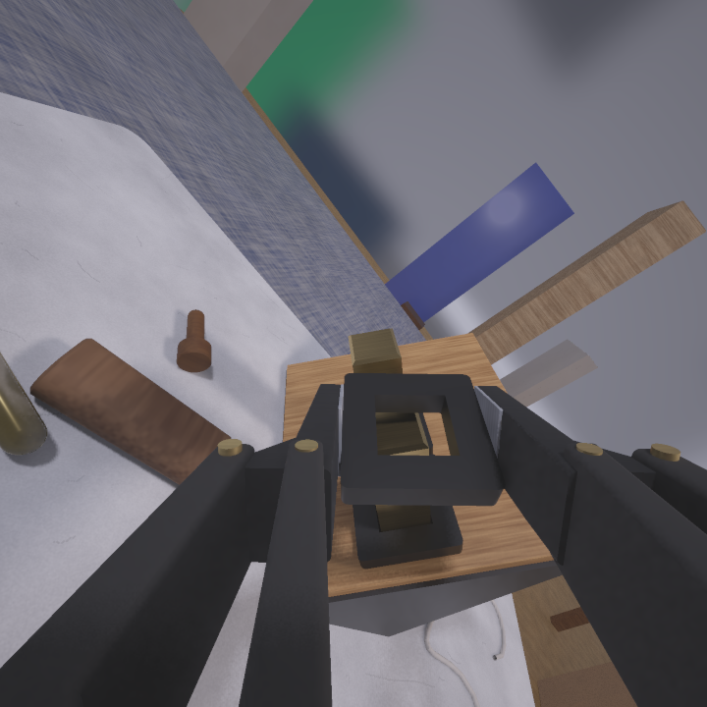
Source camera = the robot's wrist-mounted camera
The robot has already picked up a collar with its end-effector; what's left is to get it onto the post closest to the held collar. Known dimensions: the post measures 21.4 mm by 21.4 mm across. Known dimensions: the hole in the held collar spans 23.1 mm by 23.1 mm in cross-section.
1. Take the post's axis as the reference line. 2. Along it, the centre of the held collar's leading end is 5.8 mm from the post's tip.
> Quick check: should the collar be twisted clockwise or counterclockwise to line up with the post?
counterclockwise
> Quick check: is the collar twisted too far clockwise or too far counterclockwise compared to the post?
clockwise
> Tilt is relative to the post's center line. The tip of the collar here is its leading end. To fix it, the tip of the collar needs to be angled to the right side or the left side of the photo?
It needs to be angled to the right side.
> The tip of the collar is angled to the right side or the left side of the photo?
It is angled to the left side.
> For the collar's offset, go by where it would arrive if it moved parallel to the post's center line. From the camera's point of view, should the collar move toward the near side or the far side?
Toward the far side.
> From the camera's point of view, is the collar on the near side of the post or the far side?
The near side.
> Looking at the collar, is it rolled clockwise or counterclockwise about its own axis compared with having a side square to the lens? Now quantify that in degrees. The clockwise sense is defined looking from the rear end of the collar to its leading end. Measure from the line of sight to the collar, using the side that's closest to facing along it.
Counterclockwise, 14.5°
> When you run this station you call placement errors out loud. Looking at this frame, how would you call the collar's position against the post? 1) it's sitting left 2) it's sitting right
2
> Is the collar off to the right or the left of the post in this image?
The right
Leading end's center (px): (410, 440)
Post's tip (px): (391, 425)
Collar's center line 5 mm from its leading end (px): (412, 430)
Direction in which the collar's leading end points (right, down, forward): [-0.01, 0.76, 0.65]
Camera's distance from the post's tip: 13.5 cm
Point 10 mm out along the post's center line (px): (389, 407)
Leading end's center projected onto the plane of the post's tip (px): (411, 451)
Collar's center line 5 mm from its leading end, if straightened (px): (410, 430)
